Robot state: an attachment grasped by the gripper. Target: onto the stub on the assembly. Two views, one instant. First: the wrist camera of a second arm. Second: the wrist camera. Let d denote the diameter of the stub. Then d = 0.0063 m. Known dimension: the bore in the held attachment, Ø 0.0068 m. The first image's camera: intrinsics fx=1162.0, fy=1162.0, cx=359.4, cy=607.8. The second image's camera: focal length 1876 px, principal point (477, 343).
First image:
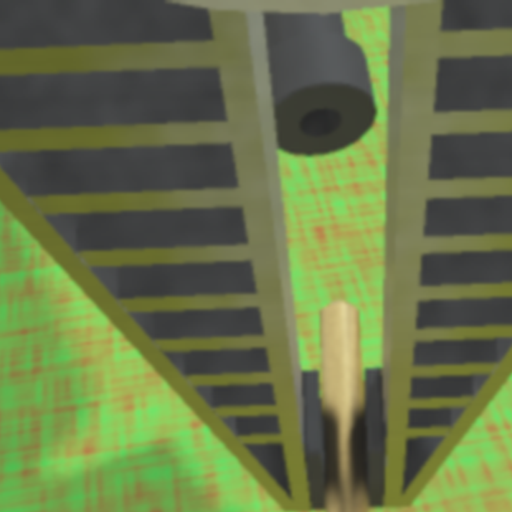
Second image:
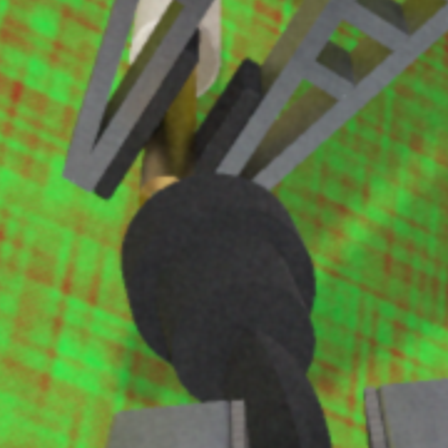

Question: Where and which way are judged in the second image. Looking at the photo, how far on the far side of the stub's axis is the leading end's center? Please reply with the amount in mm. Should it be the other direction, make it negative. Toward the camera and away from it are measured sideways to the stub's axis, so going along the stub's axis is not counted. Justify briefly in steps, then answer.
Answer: The second image: leading end at (210, 256), stub at (165, 205)
The first image: leading end at (320, 122), stub at (339, 307)
Let g be the gap along the axis, d the offset away from the second image's camera, and s the offset to the right in the second image
s ≈ 4.8 mm
In the second image it looks 4.6 mm out along the axis: 0.35 g + 0.94 d - 0.03 s = 4.6
In the first image it looks 27.5 mm out along the axis: 0.87 g - 0.43 d + 0.24 s = 27.5
Solving: g = 27.7 mm, d = -5.3 mm
Final answer: -5.3
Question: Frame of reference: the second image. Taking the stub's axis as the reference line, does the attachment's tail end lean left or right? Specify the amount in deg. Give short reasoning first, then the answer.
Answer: Leading end at (210, 256)
30 mm back along its center line: (261, 395)
If it were straight, that would be at (210, 389)
The difference has a component of 51.6 px right
At about 11.92 px/mm, that's 51.6 / 11.92 = 4.3 mm
Its tail end leans asin(4.3 / 30) = 8° that way, so its leading end points left
Final answer: right, 8°
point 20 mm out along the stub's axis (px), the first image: (334, 193)
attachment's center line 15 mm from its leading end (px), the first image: (304, 37)
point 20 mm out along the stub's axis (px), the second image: (161, 273)
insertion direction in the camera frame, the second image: [-0.13, -0.42, 0.90]
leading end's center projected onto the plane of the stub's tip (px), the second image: (210, 163)
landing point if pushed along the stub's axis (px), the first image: (326, 283)
